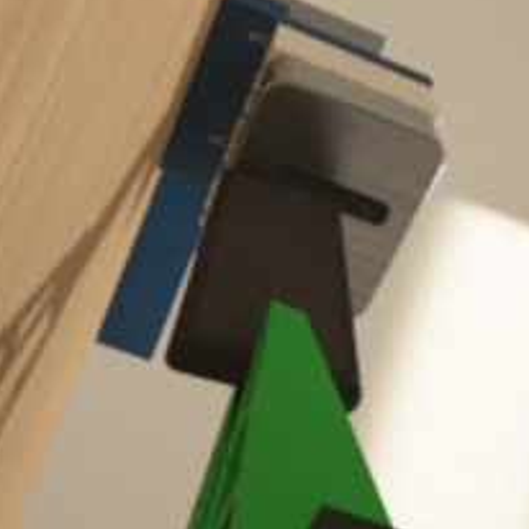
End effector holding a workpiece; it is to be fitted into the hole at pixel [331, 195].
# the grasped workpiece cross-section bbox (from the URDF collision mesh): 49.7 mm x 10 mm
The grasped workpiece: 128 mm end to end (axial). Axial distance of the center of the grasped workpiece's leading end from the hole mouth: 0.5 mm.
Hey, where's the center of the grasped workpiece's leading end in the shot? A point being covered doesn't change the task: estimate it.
(280, 192)
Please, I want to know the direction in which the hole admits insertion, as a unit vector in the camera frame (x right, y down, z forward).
[0.01, -0.40, 0.92]
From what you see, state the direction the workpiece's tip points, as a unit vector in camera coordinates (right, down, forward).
[0.00, -0.34, 0.94]
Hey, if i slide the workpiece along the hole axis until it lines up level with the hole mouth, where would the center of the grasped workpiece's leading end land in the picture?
(280, 192)
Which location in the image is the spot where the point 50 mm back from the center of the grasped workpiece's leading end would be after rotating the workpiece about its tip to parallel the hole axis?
(273, 252)
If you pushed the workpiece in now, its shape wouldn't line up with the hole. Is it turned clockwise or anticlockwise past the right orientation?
It's turned anticlockwise past it.
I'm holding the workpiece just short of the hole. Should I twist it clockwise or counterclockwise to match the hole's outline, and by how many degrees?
Clockwise, 6 degrees.
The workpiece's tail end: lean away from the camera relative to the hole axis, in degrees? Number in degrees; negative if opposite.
-4
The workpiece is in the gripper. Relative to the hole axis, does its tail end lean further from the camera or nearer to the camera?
nearer
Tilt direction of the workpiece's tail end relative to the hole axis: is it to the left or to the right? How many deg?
right, 1°
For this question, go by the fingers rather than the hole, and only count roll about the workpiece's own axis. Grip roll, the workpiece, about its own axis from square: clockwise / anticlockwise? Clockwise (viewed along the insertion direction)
anticlockwise
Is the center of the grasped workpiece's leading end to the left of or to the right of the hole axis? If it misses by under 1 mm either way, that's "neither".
left
